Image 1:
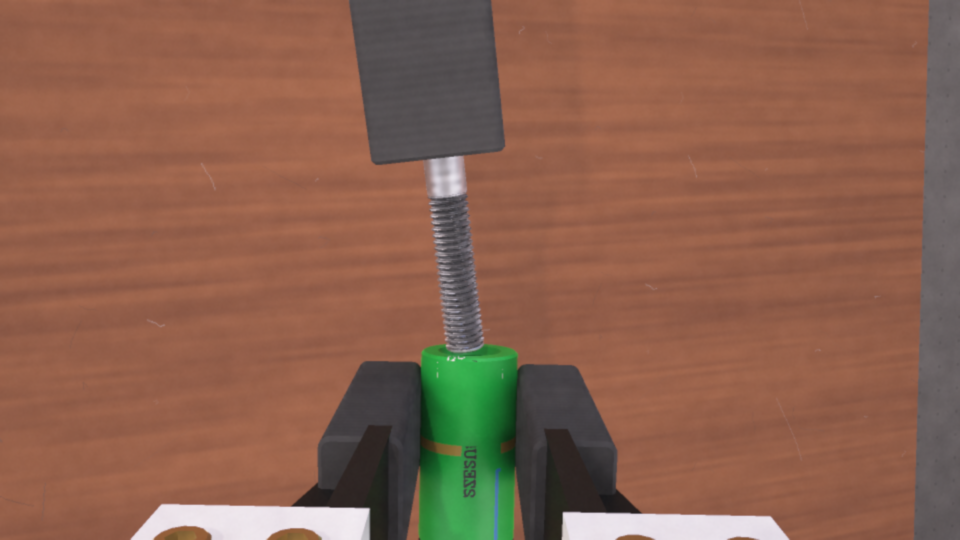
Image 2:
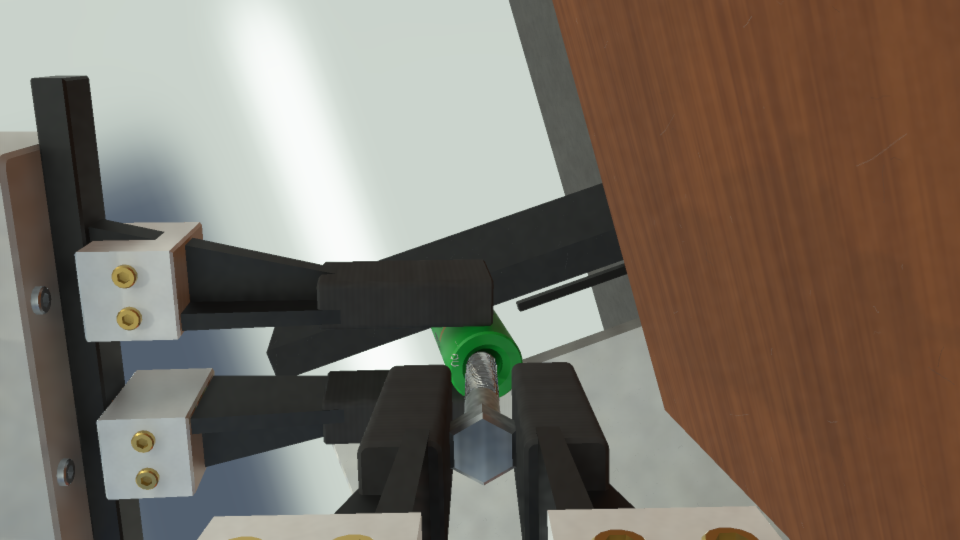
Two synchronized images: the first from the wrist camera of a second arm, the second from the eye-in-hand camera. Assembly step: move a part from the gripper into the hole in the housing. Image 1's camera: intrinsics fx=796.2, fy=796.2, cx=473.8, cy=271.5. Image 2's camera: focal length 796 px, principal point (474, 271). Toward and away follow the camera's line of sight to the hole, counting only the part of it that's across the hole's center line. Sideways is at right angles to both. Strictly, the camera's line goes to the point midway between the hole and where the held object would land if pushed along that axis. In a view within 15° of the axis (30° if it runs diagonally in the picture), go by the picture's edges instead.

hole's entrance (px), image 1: (469, 350)
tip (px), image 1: (465, 346)
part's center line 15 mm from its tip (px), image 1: (454, 251)
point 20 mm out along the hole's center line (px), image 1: (472, 220)
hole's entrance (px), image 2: (486, 367)
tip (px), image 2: (481, 366)
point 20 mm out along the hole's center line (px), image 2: (509, 411)
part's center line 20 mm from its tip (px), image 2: (481, 397)
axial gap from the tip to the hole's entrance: 1 mm
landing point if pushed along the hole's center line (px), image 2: (480, 364)
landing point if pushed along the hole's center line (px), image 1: (465, 351)
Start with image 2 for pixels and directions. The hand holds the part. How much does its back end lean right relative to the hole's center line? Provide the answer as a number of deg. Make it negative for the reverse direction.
-6
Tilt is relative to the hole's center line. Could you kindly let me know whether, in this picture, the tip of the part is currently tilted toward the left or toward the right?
The tip is tilted toward the right.
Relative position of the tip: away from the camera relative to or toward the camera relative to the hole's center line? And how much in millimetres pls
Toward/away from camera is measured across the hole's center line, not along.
toward, 1 mm
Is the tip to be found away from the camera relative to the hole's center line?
no
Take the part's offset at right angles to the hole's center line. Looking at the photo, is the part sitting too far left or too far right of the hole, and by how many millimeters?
Too far left, 1 mm
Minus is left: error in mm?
-1 mm
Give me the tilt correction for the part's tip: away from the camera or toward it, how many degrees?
Toward the camera, 11°
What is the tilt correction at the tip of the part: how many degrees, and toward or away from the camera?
11° toward the camera
